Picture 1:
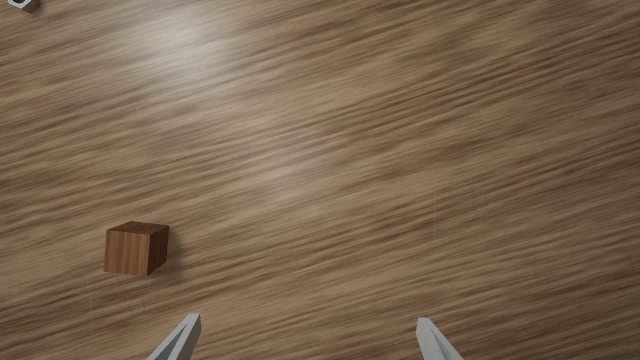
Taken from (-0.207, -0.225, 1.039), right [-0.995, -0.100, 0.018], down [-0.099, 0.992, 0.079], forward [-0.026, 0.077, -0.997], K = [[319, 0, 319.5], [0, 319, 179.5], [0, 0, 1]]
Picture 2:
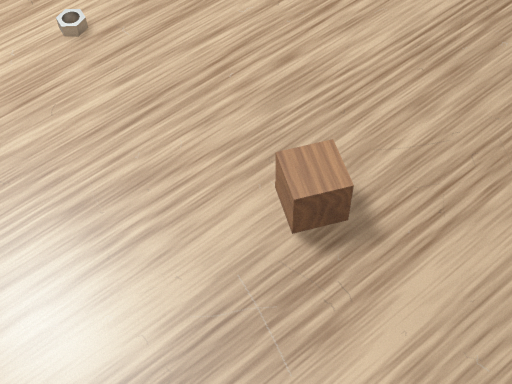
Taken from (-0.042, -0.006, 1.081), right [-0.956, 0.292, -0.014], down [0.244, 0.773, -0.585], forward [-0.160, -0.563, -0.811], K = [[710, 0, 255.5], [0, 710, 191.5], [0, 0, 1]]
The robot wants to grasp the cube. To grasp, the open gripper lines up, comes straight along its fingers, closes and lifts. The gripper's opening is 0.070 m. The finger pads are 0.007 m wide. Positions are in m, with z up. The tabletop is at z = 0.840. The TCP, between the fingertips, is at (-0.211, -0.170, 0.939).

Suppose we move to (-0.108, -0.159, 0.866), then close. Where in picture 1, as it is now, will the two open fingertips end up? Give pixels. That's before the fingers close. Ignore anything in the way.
(56, 254) and (186, 257)

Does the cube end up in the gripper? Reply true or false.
false
